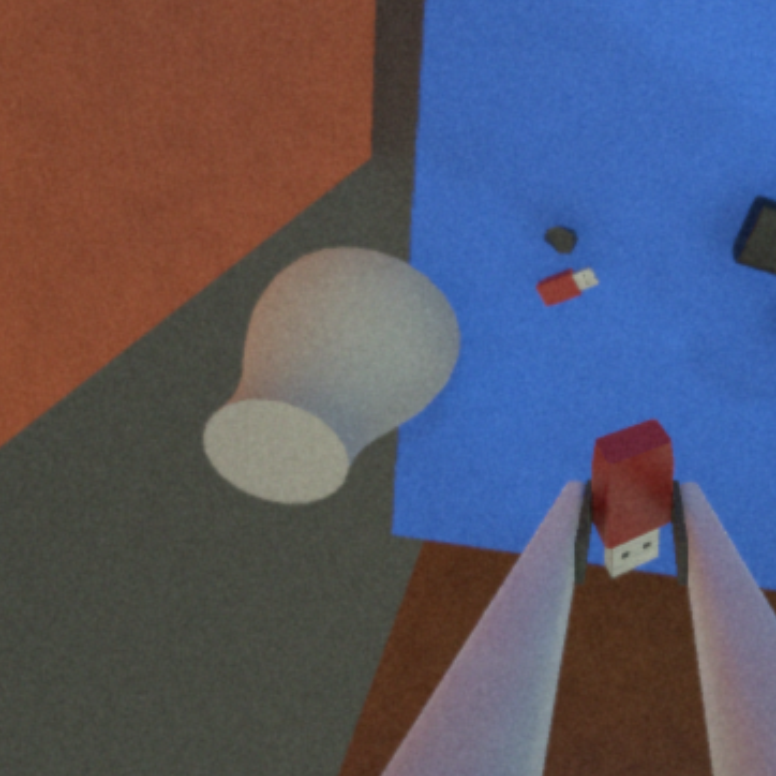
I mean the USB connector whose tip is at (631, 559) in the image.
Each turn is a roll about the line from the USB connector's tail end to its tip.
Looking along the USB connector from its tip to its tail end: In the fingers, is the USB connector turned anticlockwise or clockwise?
clockwise

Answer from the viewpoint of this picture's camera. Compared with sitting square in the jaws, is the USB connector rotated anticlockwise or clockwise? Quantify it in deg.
anticlockwise, 27°

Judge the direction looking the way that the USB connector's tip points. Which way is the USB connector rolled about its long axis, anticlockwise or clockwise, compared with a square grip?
anticlockwise

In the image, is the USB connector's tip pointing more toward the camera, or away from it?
away
